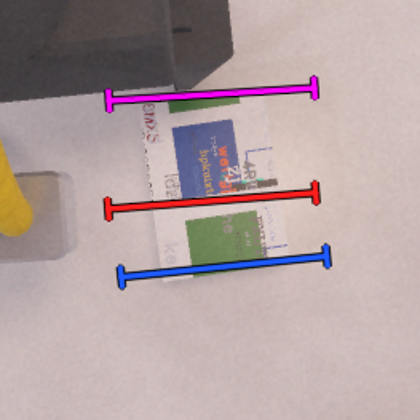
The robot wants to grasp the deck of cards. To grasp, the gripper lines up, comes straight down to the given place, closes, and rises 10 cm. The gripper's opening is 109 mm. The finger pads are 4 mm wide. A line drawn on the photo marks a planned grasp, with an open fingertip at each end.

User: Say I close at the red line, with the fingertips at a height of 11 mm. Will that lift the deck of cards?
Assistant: Yes.
